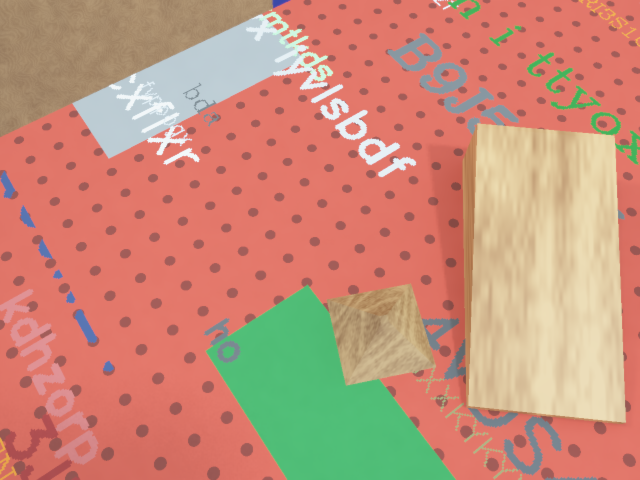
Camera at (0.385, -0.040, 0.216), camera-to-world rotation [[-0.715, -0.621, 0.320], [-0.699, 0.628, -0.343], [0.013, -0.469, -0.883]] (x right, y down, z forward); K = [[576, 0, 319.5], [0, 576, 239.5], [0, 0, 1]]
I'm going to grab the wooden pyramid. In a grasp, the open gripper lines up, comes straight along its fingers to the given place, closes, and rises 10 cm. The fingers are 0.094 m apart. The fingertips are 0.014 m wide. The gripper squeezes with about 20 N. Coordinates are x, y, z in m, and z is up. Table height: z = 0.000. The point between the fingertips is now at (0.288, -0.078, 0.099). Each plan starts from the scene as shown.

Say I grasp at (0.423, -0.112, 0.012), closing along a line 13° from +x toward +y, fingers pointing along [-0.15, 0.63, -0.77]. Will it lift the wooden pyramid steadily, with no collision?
No

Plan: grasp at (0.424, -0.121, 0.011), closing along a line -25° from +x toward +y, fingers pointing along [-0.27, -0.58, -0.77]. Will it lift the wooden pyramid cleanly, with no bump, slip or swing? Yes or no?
No
